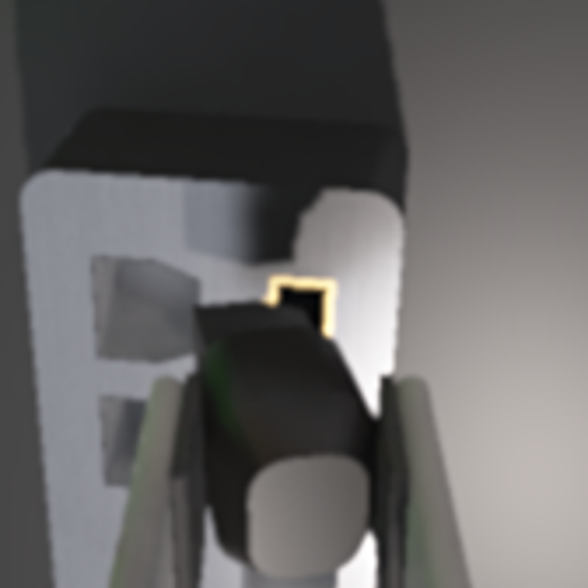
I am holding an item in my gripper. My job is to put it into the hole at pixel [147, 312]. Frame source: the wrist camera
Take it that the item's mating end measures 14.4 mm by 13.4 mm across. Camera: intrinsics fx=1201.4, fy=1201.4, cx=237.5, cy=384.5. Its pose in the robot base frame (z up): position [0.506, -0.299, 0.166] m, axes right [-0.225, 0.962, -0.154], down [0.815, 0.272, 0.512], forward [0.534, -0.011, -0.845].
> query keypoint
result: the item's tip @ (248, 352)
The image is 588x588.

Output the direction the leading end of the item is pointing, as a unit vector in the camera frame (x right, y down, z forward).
[-0.16, -0.49, 0.86]
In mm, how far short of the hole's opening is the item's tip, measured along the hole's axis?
14.7 mm
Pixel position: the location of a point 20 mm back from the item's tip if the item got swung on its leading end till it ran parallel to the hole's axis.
(221, 444)
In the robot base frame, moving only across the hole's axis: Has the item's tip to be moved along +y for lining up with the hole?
no
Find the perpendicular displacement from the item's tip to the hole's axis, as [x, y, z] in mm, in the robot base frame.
[6.9, -14.7, 0.0]
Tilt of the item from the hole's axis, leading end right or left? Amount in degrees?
17 deg left
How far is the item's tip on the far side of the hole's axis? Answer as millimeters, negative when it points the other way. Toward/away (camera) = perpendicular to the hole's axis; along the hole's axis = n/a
-8.6
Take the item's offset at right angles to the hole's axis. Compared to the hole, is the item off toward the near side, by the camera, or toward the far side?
Toward the near side, 8.6 mm.
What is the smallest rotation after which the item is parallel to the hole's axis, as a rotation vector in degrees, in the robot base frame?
[17, 5, 0]
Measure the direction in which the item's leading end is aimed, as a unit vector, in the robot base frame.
[0.09, -0.30, -0.95]
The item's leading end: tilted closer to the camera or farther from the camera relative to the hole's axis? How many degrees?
7 deg farther
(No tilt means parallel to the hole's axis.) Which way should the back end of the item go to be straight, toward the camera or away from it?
Away from the camera, by 7°.
